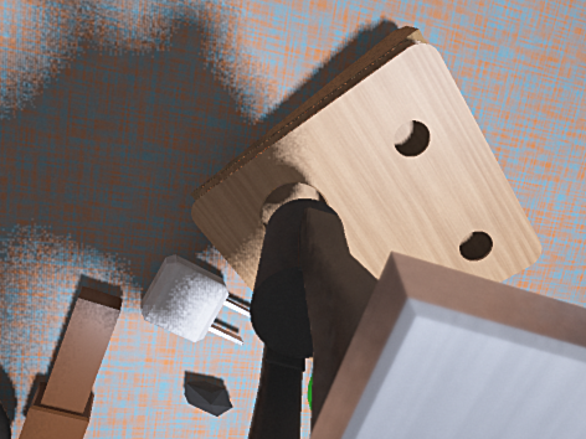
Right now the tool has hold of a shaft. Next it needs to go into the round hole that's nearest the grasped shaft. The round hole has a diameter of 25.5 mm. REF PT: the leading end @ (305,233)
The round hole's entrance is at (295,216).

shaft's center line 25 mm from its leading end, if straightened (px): (305,269)
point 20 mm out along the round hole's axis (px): (294,236)
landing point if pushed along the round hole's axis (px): (304,196)
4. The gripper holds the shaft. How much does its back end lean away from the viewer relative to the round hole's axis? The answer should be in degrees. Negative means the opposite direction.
-1
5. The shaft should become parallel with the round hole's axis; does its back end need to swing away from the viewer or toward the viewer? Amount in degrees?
1 degree away
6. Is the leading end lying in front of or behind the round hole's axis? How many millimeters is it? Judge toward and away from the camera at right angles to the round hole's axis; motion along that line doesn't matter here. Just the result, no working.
7.7 mm in front
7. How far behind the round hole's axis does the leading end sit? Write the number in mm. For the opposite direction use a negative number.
-7.7
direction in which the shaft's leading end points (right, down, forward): [0.03, -0.46, 0.89]
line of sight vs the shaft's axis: 22 degrees
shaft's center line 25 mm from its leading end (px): (304,268)
